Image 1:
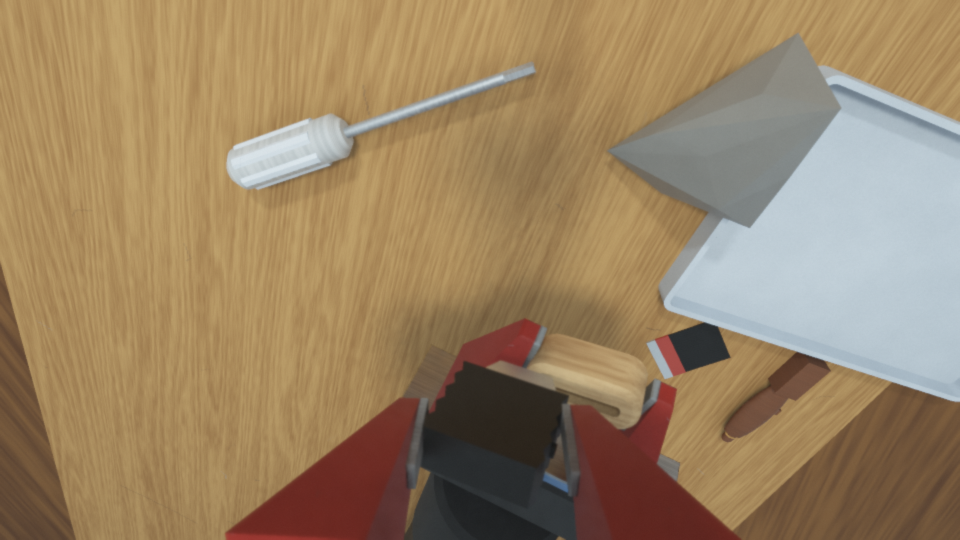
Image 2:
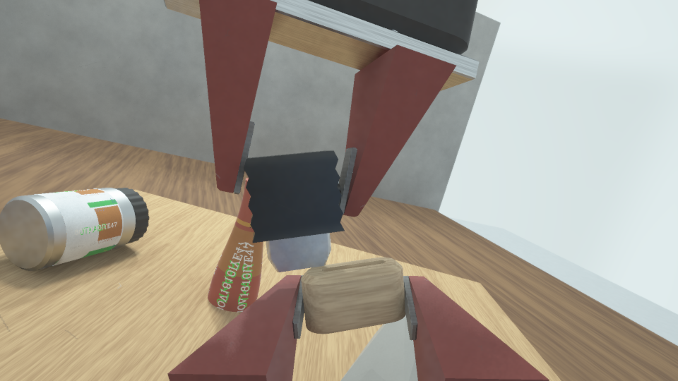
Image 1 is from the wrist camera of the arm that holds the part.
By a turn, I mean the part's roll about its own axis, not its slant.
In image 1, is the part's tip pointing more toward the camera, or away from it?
Away
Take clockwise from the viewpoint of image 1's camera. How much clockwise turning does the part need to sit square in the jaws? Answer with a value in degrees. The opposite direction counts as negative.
-6
